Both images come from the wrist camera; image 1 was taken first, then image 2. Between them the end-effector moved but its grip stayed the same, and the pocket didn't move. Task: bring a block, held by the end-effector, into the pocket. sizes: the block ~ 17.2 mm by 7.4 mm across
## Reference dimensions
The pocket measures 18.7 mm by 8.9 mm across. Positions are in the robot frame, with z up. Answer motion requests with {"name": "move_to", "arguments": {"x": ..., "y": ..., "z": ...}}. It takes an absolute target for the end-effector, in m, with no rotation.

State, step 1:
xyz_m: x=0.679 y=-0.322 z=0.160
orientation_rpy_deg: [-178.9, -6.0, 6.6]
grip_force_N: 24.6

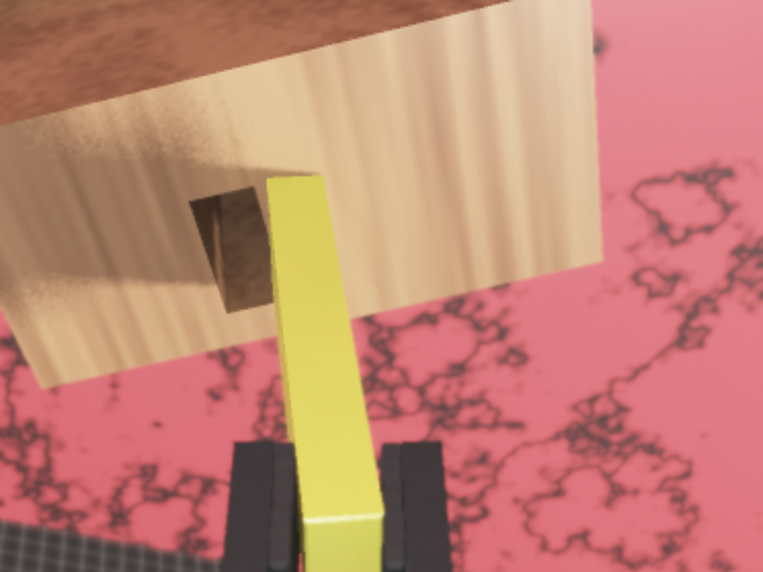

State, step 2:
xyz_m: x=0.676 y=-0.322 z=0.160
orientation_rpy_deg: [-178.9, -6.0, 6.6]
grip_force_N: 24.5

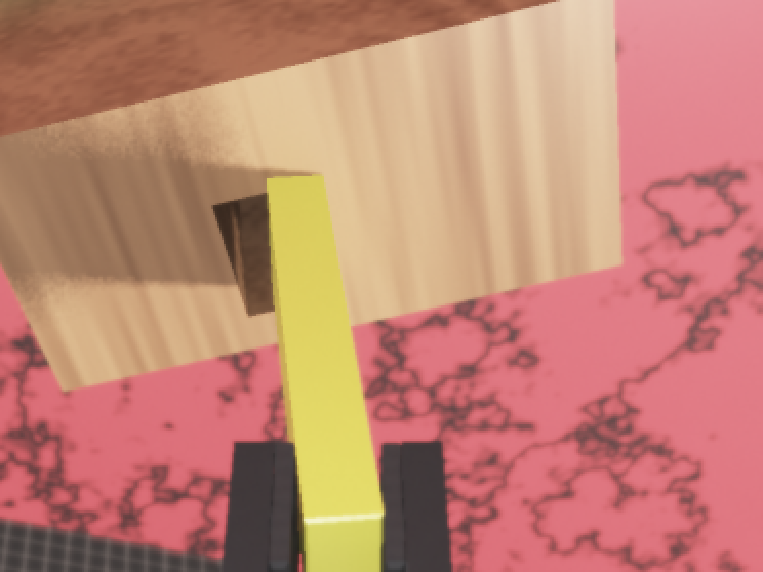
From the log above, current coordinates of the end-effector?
x=0.676 y=-0.322 z=0.160
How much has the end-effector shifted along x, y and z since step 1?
x=-0.003 y=0.000 z=0.000
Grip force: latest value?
24.5 N
